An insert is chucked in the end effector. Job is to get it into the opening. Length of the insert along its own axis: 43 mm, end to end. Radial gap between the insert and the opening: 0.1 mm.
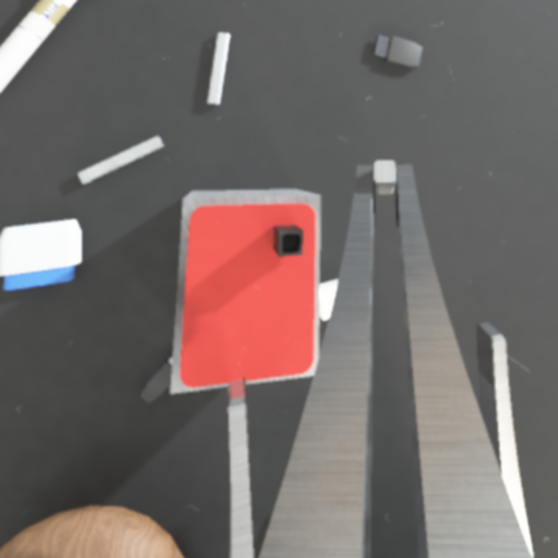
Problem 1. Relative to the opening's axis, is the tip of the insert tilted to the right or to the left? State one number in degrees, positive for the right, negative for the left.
+19

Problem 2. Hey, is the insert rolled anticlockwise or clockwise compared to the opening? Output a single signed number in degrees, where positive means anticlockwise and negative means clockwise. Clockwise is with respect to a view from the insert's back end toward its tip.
-1

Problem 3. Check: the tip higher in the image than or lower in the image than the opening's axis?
Higher

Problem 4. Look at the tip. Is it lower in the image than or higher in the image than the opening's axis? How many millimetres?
Higher, 22.2 mm

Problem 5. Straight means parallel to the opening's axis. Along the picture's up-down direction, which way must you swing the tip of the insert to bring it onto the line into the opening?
Upward

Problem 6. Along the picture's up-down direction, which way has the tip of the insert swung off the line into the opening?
Downward
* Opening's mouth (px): [291, 243]
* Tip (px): [385, 185]
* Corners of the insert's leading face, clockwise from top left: [376, 176], [393, 176], [393, 193], [376, 193]
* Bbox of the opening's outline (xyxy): [281, 233, 300, 253]
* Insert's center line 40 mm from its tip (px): [384, 172]

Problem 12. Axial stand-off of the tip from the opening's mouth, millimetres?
Can't tell exactly from nearly end-on: about 0 to 15 mm. A side view would settle it.
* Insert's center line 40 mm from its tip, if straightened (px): [423, 188]
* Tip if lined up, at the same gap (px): [293, 245]
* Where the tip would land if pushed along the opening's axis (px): [380, 184]
